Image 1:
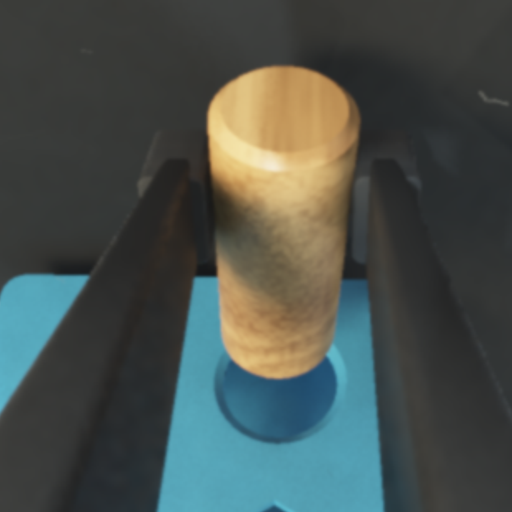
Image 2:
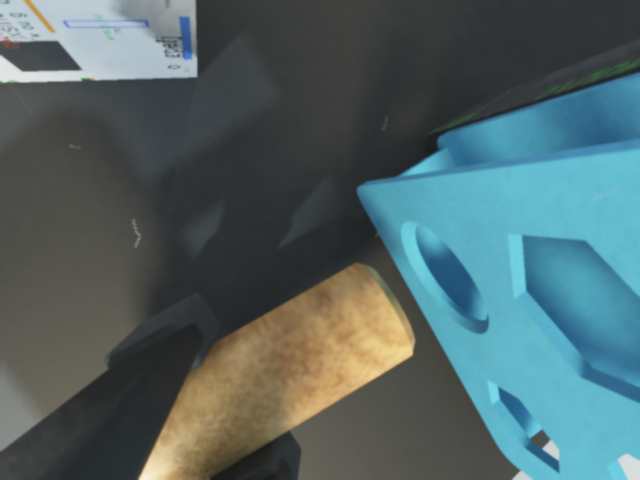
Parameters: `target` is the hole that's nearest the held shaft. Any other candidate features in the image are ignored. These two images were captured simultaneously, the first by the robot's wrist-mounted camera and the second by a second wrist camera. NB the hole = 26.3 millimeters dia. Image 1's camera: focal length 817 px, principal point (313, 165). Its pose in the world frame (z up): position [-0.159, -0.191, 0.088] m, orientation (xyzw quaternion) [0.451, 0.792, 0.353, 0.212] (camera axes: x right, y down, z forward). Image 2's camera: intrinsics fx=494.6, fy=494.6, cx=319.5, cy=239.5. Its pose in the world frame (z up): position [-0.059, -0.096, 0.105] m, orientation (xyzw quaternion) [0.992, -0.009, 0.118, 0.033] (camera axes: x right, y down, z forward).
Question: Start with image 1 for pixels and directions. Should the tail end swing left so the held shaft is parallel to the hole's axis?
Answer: yes

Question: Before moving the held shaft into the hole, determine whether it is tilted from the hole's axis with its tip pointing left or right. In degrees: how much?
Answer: left, 3 deg

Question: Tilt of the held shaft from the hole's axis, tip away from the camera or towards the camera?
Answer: towards

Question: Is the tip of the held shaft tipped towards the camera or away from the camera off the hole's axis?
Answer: towards

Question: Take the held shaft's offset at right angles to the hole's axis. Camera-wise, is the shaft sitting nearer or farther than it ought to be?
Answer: farther
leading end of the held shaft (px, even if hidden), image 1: (278, 332)
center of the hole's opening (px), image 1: (280, 379)
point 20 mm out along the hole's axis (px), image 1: (277, 335)
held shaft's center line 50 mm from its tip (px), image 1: (282, 177)
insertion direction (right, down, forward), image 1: [0.00, 0.66, 0.75]
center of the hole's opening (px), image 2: (441, 277)
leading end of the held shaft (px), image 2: (389, 304)
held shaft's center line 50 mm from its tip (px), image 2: (197, 417)
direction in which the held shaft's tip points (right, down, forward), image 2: [0.87, -0.48, 0.13]
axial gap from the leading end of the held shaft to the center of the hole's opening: 0.0126 m
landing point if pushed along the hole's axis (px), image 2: (432, 275)
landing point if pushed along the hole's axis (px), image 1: (280, 359)
